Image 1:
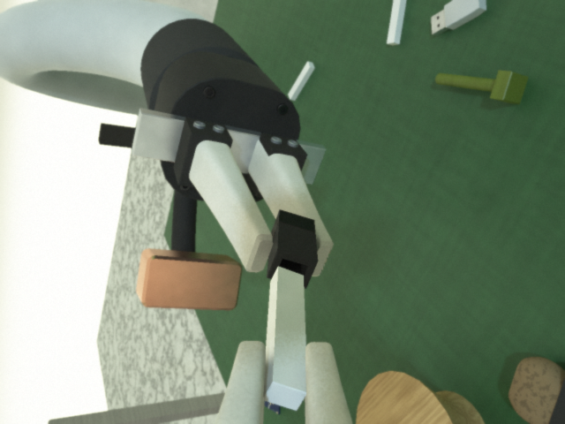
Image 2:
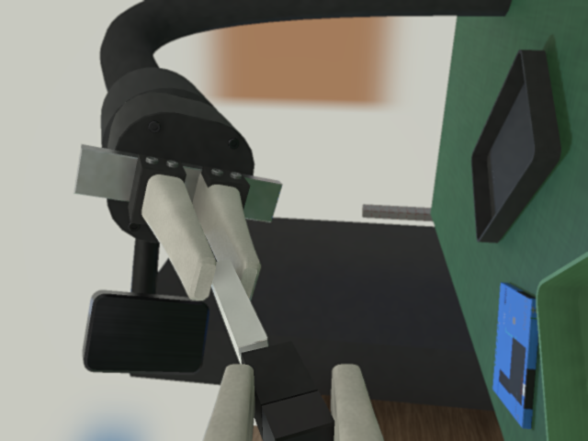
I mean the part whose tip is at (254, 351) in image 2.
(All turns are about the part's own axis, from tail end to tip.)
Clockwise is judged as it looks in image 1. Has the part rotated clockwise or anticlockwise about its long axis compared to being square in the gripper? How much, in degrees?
clockwise, 22°

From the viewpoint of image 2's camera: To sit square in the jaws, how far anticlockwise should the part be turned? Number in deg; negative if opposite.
-22

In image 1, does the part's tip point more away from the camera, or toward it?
away

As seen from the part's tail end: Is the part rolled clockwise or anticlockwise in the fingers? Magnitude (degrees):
clockwise, 22°

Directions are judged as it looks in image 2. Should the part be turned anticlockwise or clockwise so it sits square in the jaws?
clockwise
